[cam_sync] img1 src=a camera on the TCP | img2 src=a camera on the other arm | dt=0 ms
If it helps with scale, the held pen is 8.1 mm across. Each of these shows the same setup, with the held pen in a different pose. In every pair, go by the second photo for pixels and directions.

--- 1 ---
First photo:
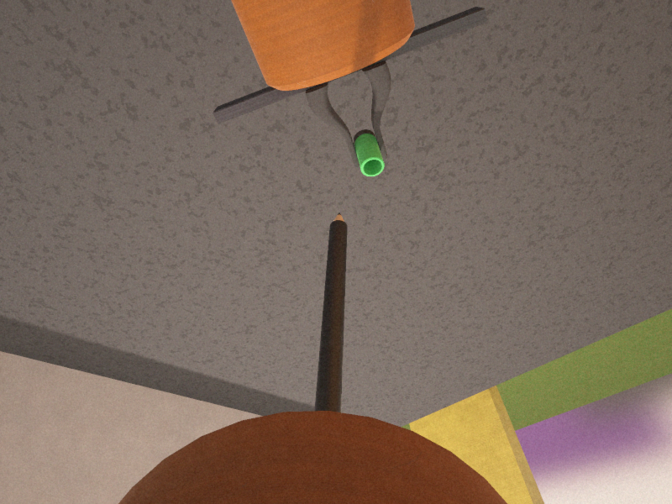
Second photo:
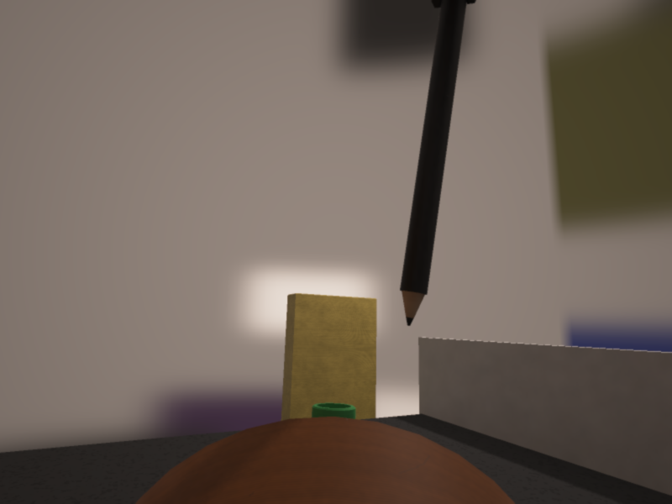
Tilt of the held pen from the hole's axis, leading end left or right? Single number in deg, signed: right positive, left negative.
-8
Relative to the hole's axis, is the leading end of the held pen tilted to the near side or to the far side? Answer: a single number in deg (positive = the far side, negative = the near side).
7
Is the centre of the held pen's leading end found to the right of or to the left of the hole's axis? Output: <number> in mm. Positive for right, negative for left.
21.0
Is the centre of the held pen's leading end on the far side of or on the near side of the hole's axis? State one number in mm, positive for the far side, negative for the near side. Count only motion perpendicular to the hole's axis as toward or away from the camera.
3.6
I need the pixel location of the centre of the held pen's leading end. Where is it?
(408, 325)

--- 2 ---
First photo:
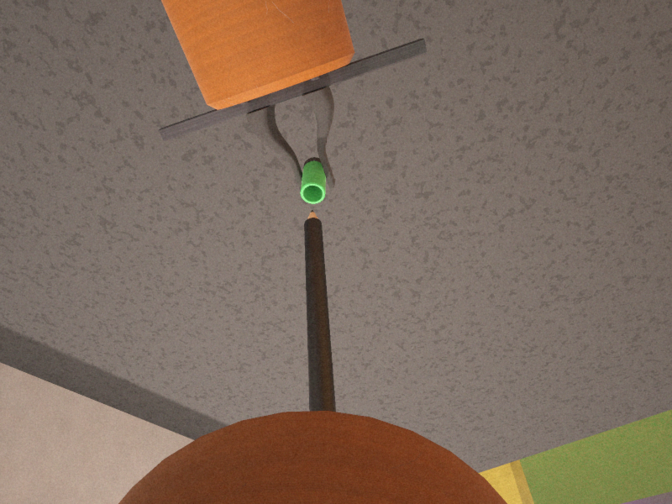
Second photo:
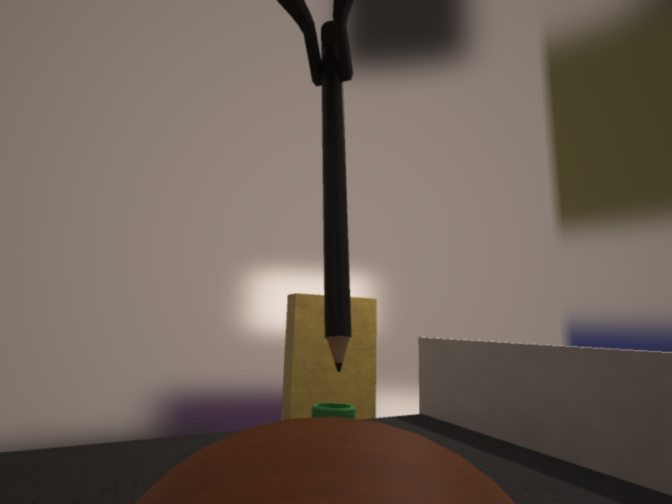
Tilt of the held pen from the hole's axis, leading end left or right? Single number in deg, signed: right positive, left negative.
3
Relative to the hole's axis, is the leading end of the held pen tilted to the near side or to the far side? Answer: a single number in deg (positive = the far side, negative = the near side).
-5
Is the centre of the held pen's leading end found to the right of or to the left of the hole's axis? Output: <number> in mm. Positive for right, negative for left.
1.1
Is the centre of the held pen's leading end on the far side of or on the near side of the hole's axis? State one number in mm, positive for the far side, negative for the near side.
3.4
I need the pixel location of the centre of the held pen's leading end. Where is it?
(338, 371)

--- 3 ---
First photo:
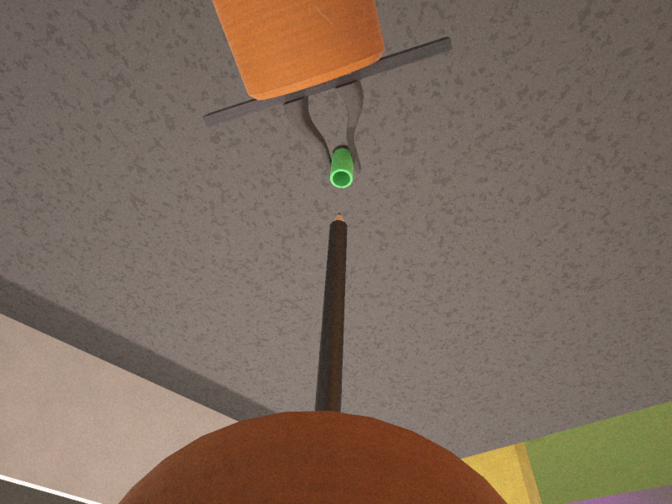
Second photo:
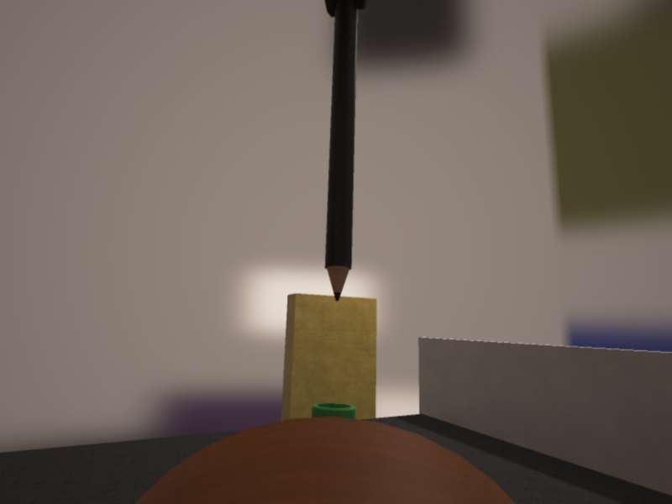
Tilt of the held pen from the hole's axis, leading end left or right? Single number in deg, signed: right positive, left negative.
0
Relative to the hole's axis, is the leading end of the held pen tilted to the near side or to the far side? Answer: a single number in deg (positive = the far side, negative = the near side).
0
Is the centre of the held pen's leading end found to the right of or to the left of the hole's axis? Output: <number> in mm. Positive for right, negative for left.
0.0
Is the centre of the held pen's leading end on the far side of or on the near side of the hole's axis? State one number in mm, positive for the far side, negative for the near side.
0.0
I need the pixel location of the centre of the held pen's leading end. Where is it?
(337, 301)

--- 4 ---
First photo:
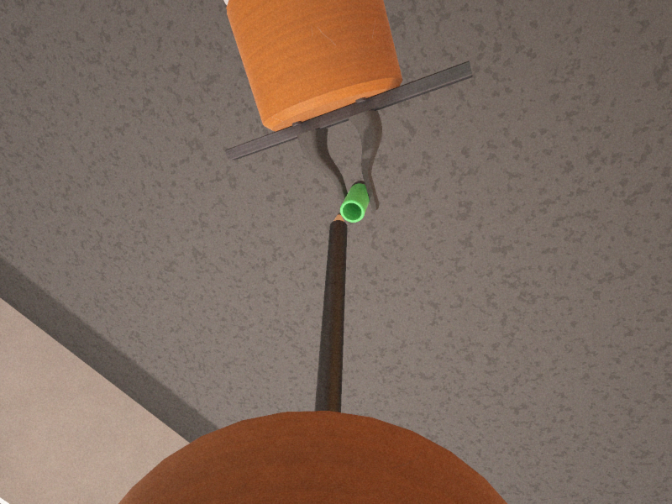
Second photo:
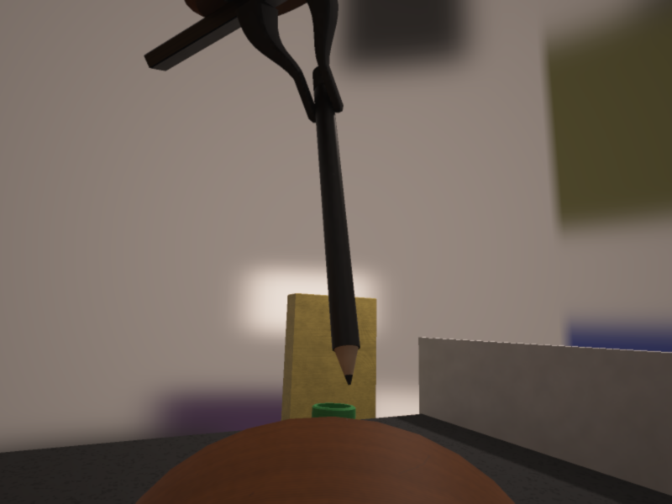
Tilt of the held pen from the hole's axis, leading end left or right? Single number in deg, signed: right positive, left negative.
6
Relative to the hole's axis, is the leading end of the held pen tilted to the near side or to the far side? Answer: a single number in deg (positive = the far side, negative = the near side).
-15
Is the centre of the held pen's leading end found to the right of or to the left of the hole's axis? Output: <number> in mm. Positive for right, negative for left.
4.1
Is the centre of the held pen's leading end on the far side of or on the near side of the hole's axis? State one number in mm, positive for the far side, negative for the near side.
-3.1
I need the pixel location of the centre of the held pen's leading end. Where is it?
(349, 384)
